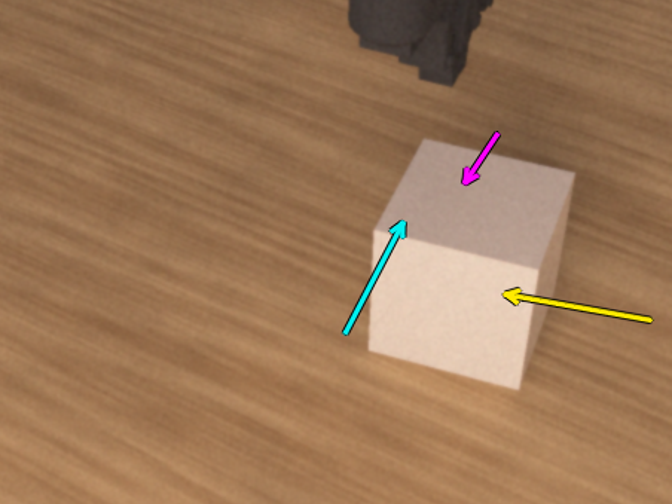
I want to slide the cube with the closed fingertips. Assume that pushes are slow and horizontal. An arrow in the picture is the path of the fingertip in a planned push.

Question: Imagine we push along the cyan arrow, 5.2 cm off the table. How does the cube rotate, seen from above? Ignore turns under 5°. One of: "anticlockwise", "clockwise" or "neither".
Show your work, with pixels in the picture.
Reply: The push goes from (345, 332) to (402, 223).
In the picture, it goes mostly up.
The center of mass is at (470, 262). Projected to the push's height, it's at (476, 213).
The push's line passes left of the center of mass.
Pushing up, left of the center of mass, turns it clockwise.
Answer: clockwise
